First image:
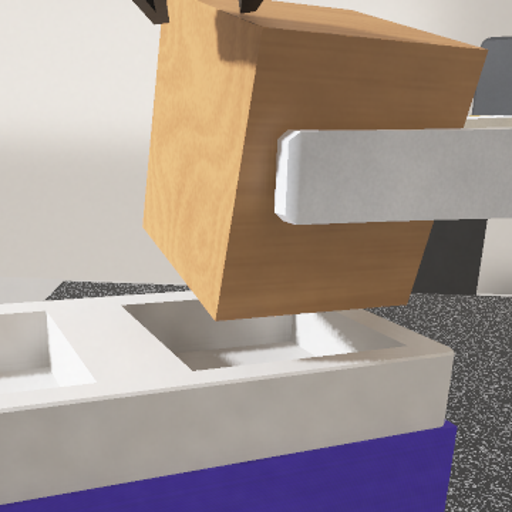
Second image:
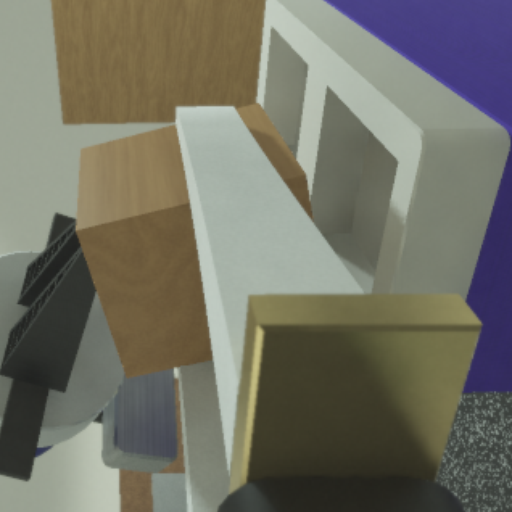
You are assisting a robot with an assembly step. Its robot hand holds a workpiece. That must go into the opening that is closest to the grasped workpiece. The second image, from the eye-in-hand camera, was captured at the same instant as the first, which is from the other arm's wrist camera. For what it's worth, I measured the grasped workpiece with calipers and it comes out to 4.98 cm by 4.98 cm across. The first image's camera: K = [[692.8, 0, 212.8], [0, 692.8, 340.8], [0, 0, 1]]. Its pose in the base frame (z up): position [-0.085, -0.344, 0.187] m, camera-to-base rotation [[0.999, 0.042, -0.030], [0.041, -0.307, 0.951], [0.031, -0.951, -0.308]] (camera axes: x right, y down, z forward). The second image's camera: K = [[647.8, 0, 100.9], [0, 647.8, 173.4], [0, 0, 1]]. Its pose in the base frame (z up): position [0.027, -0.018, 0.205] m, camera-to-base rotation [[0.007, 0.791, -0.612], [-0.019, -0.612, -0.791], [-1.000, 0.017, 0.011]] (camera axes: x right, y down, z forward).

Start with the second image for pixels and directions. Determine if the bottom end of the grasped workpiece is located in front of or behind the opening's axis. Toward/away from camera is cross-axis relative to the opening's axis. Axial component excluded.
in front
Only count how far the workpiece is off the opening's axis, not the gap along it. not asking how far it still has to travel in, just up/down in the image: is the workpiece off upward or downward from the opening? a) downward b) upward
a
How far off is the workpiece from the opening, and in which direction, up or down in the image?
1.6 mm down
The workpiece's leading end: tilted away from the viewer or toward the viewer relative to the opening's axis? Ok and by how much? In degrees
toward, 7°
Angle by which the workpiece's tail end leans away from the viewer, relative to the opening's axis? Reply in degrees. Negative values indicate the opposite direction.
+7
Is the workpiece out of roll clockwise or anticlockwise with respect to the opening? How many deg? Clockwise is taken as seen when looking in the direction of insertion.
anticlockwise, 1°
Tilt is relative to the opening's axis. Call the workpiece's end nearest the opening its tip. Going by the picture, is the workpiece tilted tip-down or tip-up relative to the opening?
tip-up
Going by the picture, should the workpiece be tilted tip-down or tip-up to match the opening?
tip-down
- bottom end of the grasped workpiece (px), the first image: (267, 264)
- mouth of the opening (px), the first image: (253, 323)
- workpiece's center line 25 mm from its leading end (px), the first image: (286, 166)
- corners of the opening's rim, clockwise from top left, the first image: (120, 305), (294, 291), (407, 345), (192, 371)
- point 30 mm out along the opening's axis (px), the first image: (259, 205)
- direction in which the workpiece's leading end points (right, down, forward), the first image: [-0.14, 0.85, 0.51]
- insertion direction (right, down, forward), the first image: [-0.03, 0.95, 0.31]
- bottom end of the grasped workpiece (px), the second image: (292, 211)
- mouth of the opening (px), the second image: (343, 204)
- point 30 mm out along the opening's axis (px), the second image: (239, 206)
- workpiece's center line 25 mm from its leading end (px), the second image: (207, 231)
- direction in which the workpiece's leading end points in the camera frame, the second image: [0.96, -0.24, -0.11]
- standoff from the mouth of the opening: 15.4 mm
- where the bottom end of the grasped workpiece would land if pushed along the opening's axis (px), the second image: (346, 210)
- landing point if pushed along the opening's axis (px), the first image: (264, 322)
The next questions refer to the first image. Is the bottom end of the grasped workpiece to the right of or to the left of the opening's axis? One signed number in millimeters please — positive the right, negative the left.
+2.8
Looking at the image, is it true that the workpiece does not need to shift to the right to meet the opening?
Yes
